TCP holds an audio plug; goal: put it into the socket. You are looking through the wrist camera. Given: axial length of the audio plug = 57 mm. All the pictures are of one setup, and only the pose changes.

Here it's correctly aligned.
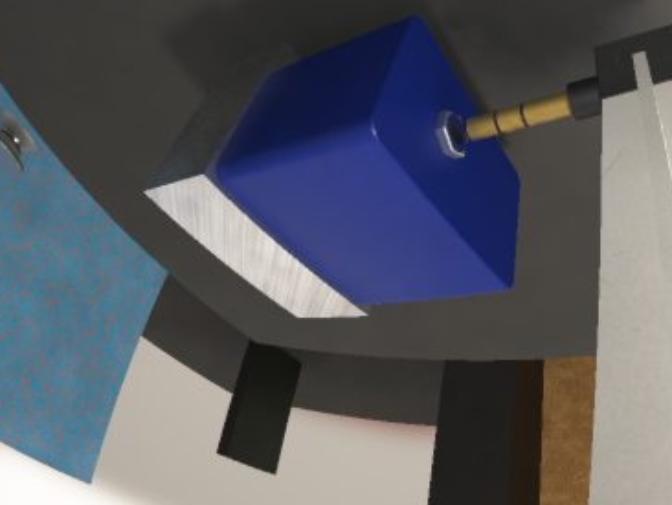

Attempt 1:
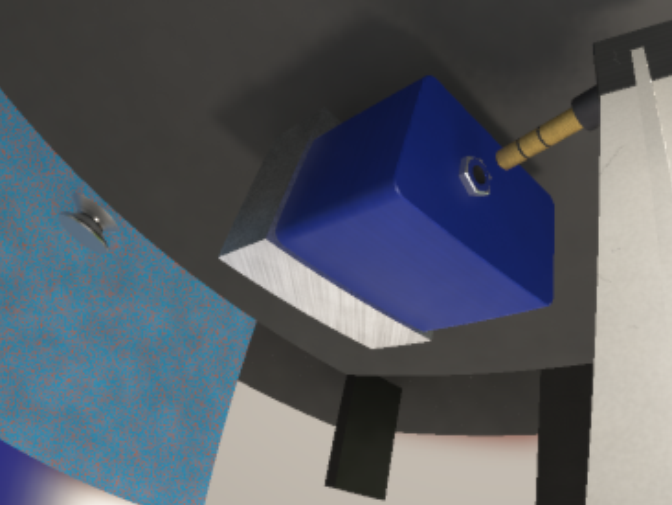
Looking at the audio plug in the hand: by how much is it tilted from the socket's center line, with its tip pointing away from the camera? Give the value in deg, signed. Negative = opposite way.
+6.2
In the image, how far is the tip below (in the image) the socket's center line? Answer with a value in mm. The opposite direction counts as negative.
-1
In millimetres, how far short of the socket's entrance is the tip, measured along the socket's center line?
11 mm

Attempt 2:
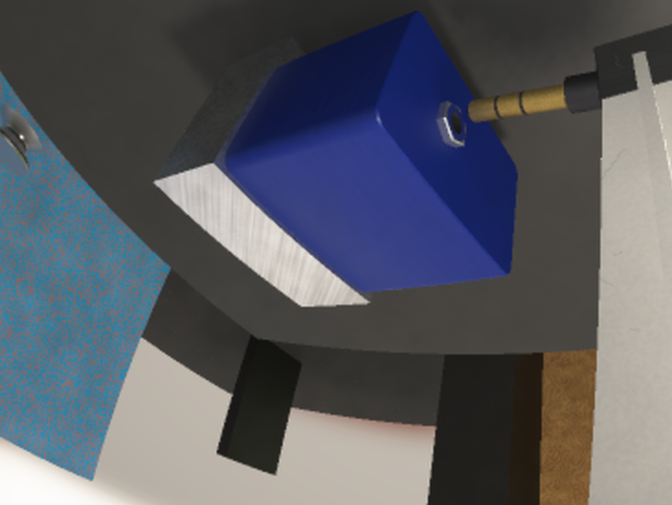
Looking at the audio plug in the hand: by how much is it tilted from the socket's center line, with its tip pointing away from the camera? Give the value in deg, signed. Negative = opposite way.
+7.1
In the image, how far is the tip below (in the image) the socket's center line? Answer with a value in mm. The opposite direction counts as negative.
-2
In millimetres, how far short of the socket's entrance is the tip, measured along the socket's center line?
6 mm

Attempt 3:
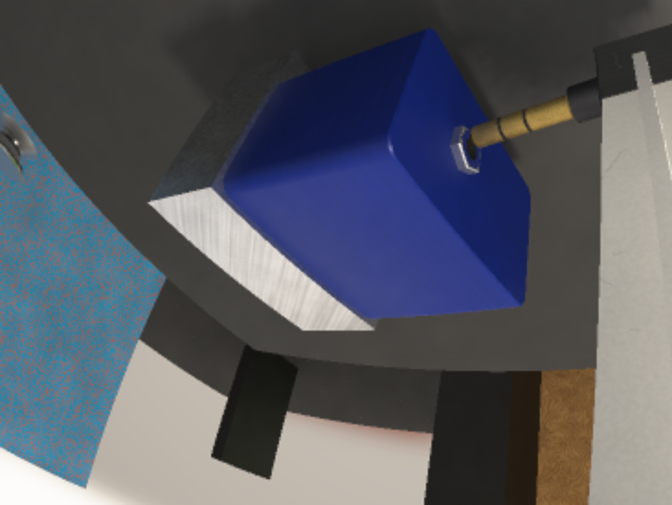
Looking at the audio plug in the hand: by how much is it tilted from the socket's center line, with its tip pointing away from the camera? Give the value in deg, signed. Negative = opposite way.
+3.4
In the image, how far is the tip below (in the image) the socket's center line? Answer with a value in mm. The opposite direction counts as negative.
-3
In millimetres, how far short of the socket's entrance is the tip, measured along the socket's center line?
0 mm

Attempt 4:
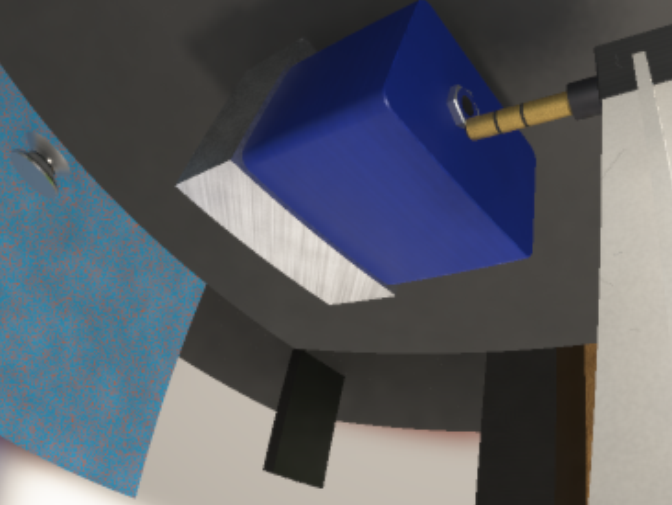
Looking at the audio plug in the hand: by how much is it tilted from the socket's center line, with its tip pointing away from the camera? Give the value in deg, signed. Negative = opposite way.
-2.7
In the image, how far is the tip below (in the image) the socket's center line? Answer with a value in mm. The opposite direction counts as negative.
+7
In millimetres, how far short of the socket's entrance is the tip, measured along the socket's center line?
2 mm

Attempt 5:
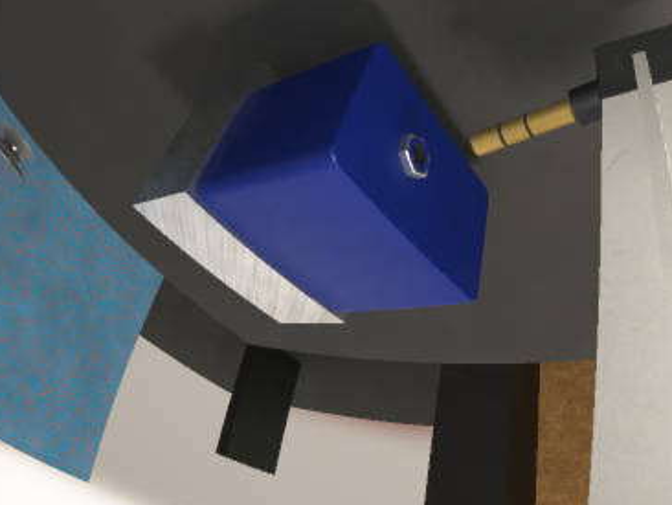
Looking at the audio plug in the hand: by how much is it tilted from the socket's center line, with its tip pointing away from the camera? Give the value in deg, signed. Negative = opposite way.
-0.3
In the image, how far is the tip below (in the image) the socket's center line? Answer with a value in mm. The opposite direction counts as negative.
+1
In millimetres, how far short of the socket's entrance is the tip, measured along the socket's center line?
19 mm

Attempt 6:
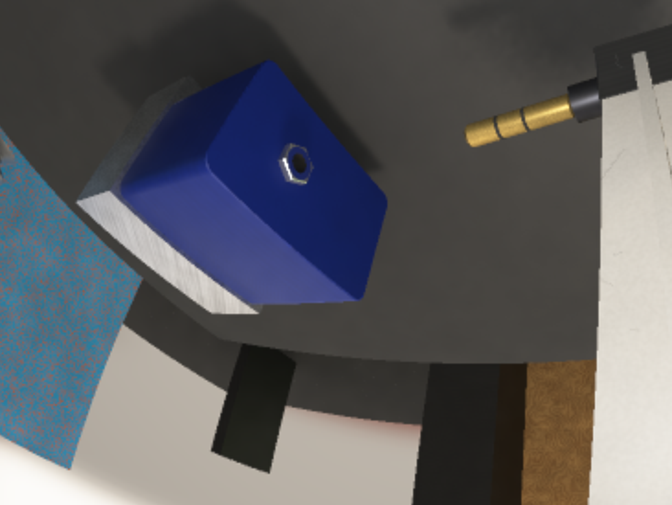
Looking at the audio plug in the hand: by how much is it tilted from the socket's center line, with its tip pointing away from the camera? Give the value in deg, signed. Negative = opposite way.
-2.9
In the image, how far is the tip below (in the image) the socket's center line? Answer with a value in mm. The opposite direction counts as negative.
+5
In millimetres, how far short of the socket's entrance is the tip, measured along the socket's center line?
60 mm

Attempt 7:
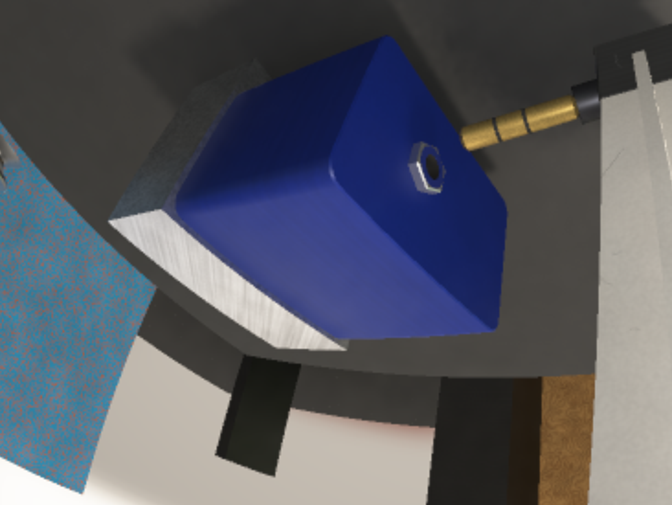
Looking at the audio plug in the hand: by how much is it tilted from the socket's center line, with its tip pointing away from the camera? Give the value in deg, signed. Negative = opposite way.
-12.7
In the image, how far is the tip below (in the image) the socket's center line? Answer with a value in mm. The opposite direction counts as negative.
-5
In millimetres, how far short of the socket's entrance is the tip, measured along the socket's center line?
8 mm
